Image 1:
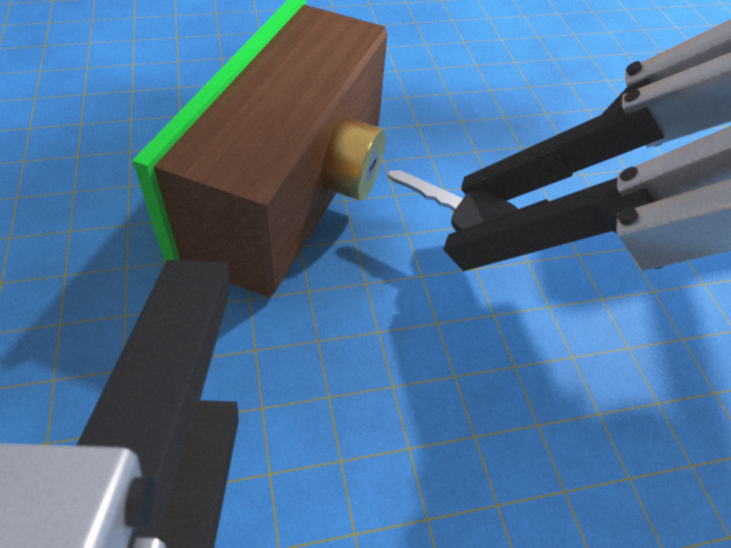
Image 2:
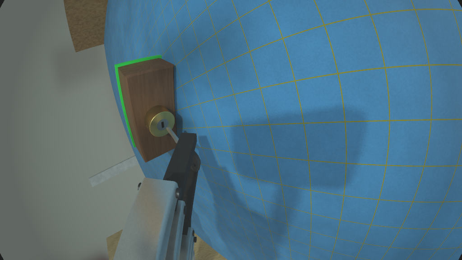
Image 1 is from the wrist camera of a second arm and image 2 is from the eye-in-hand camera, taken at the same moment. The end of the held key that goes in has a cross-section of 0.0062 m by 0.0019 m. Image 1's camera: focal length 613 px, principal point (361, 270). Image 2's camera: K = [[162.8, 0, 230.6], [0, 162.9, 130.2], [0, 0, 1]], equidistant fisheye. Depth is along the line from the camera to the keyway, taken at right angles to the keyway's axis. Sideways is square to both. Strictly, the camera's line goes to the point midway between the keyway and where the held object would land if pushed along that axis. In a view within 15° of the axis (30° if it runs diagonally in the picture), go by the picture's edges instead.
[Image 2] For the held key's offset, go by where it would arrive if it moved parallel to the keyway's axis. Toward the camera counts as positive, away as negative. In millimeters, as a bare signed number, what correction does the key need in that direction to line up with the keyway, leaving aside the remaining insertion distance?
1

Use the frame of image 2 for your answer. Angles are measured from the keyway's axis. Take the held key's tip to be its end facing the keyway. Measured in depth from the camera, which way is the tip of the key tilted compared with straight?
Toward the camera

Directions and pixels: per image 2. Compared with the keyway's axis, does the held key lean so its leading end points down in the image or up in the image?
up

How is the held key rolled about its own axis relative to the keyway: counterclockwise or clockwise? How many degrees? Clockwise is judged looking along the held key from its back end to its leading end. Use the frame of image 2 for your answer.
Can't tell exactly from this view: somewhere between 7.0° clockwise and 27.0° counterclockwise. A closer look or another angle would help.
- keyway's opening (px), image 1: (372, 165)
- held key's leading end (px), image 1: (388, 173)
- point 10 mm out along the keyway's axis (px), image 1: (399, 173)
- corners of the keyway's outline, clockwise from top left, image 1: (376, 157), (375, 162), (369, 173), (369, 168)
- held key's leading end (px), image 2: (167, 127)
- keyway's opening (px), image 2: (162, 124)
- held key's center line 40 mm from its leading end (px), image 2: (192, 159)
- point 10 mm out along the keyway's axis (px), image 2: (167, 130)
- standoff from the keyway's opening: 6 mm
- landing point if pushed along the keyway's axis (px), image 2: (164, 124)
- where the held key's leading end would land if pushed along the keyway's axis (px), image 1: (372, 168)

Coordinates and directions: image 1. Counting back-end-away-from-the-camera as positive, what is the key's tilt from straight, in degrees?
-6.6 degrees

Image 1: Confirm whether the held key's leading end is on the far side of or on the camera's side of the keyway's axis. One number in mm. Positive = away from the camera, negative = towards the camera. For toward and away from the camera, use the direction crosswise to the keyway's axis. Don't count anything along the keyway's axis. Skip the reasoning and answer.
1

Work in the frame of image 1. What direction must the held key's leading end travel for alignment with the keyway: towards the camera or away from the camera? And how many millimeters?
towards, 1 mm
